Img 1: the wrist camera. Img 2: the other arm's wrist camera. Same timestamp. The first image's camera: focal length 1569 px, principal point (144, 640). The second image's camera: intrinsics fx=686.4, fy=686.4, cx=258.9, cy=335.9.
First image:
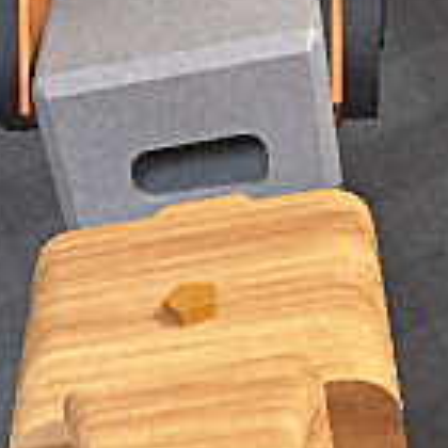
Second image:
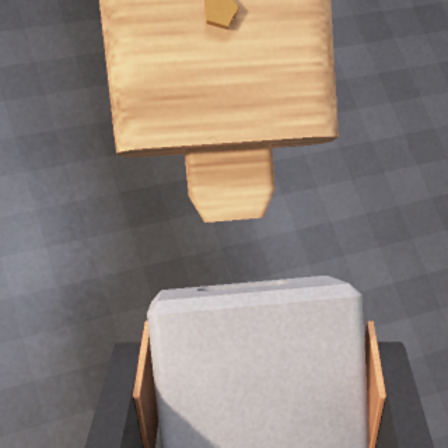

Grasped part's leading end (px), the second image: (234, 219)
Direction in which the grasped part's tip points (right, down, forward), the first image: [0.03, -0.70, 0.72]
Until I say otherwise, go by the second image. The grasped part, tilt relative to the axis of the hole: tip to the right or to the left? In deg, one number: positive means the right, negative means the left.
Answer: 0
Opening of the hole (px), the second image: (243, 285)
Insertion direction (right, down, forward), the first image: [0.03, -0.70, 0.72]
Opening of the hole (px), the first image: (199, 169)
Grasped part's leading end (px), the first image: (205, 212)
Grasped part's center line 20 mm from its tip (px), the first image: (205, 309)
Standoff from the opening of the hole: 11 mm
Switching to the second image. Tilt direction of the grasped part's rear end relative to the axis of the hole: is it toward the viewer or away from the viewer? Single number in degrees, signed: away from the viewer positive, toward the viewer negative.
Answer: 0
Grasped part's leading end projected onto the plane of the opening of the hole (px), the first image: (205, 164)
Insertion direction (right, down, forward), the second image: [0.08, 0.98, 0.17]
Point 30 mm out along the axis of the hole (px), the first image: (199, 307)
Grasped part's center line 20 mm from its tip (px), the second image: (223, 96)
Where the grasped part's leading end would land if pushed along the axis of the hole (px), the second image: (239, 286)
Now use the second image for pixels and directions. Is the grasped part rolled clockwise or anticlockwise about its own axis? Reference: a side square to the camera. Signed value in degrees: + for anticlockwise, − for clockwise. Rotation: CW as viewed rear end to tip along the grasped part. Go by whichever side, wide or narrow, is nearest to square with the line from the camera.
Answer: 4
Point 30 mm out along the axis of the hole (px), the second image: (229, 104)
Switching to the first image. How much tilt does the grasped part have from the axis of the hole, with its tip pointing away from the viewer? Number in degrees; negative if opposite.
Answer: 0
